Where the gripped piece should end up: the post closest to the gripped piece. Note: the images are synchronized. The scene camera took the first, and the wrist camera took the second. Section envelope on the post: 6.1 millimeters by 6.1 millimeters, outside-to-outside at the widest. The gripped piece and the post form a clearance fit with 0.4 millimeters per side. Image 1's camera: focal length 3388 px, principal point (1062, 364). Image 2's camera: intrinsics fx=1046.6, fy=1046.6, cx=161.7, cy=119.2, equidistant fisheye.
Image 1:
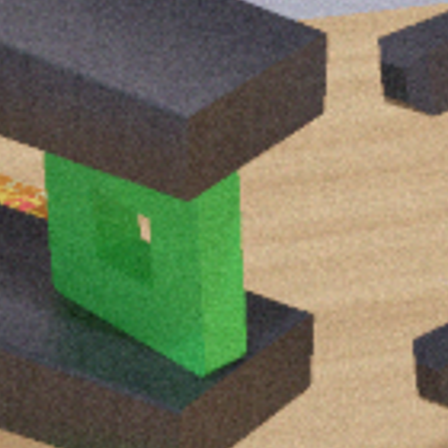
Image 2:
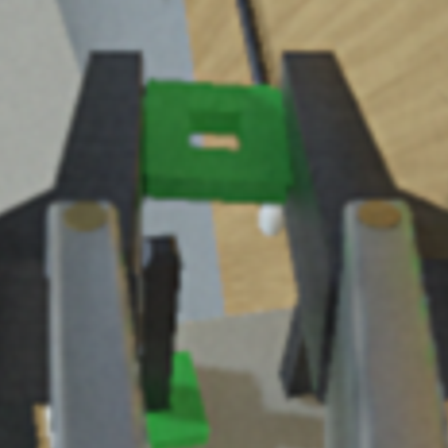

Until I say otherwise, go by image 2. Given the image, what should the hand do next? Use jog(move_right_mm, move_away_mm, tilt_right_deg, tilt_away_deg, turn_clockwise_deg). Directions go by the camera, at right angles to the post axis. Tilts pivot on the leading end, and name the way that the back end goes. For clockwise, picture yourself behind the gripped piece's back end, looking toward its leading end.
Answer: jog(-6.3, 2.2, -3, -1, -11)
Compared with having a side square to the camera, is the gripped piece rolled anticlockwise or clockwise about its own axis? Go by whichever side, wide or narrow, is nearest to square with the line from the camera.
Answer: Anticlockwise
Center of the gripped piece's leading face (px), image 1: (166, 217)
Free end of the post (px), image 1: (393, 82)
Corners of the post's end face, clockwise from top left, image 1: (378, 61), (404, 68), (408, 103), (382, 96)
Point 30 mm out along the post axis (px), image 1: (117, 194)
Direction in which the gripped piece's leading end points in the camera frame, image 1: [0.59, -0.40, 0.70]
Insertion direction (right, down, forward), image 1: [0.60, -0.36, 0.71]
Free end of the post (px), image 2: (160, 244)
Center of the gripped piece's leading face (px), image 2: (212, 153)
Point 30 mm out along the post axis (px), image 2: (169, 100)
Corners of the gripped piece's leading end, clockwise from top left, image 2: (143, 102), (275, 111), (286, 208), (141, 200)
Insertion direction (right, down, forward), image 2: [-0.04, 0.72, 0.69]
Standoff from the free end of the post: 23 mm
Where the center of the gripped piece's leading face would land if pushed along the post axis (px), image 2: (200, 258)
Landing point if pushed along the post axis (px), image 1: (371, 132)
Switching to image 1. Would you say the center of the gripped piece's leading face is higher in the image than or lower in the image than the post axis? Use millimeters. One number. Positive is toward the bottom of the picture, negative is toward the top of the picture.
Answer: 3
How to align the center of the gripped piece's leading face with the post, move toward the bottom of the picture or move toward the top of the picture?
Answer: Up
